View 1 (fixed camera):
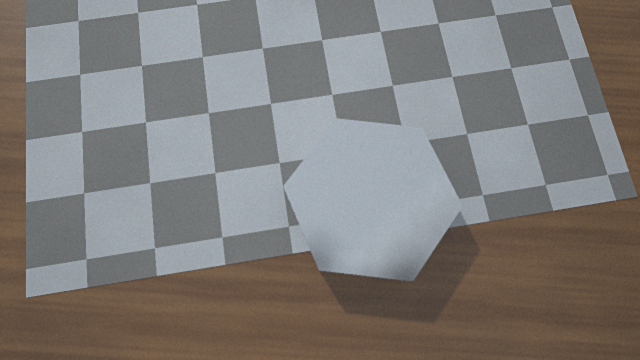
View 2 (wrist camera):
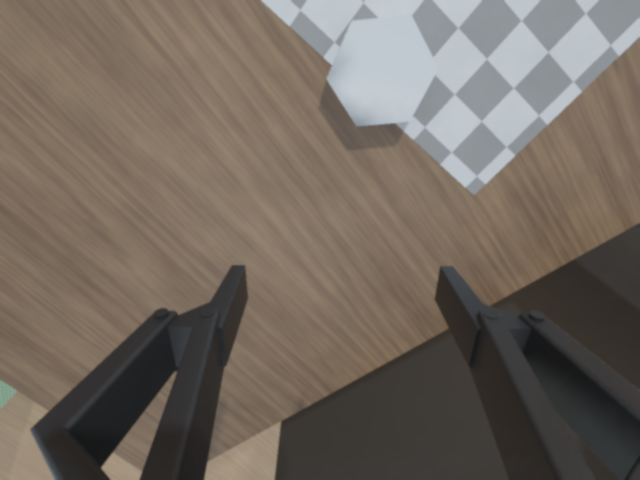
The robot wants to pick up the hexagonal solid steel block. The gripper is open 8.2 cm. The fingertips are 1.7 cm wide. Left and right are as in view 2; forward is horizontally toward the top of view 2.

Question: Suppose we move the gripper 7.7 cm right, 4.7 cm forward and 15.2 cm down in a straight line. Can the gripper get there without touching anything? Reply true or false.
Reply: true
